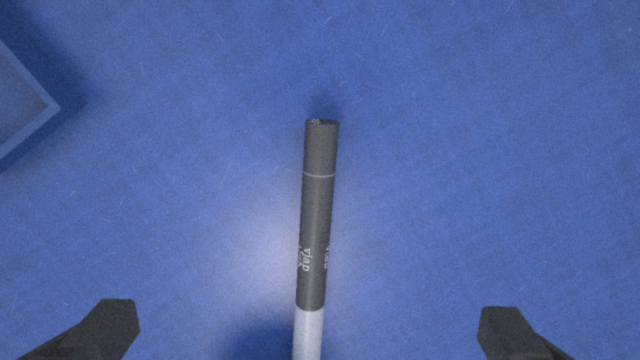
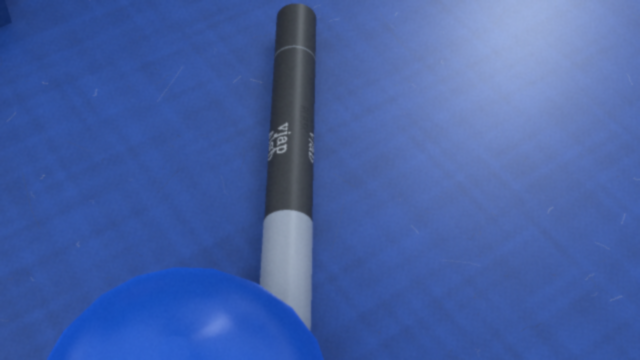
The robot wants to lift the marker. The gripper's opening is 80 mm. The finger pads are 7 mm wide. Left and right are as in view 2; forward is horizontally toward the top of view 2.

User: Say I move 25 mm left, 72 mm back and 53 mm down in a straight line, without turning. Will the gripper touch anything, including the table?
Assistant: No.
